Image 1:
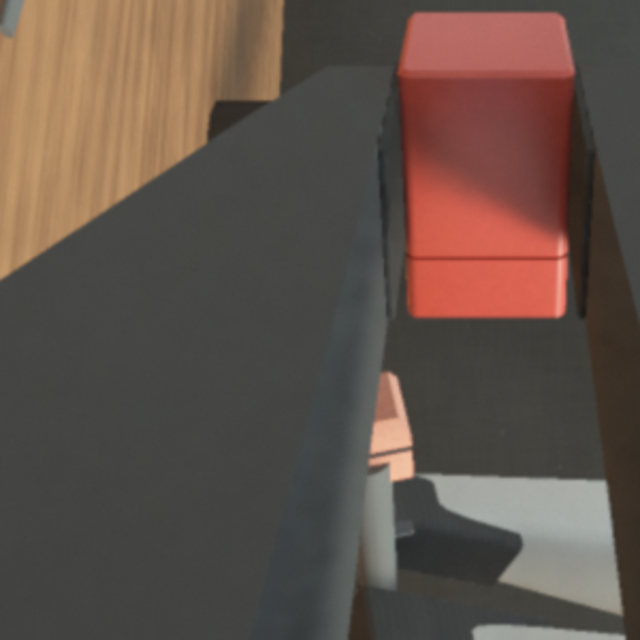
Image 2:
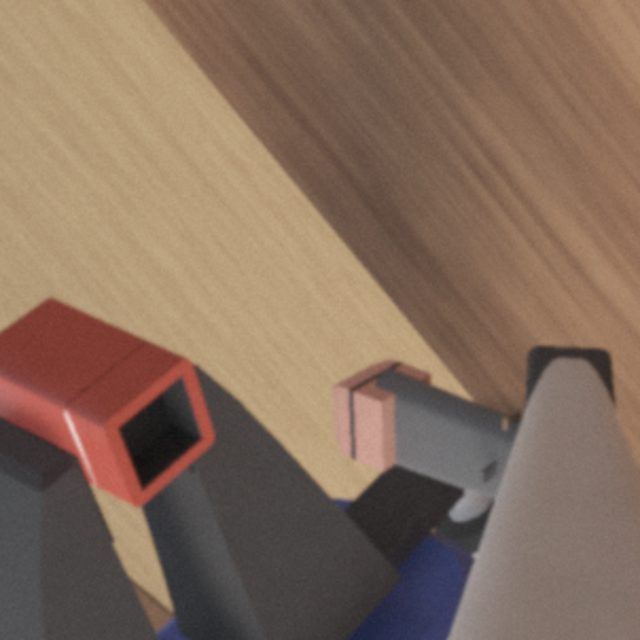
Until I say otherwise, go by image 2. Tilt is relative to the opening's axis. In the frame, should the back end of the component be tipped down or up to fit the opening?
down
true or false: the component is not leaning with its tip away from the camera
false
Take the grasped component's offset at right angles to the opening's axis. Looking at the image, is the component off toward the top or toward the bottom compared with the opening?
It's off toward the top of the image.
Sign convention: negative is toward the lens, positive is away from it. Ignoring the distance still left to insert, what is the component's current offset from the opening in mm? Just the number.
5
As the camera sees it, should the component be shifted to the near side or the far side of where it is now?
the near side
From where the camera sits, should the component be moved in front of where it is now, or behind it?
in front
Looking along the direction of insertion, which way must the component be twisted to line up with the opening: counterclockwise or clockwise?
counterclockwise
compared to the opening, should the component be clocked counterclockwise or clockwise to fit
counterclockwise
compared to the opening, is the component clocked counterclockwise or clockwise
clockwise
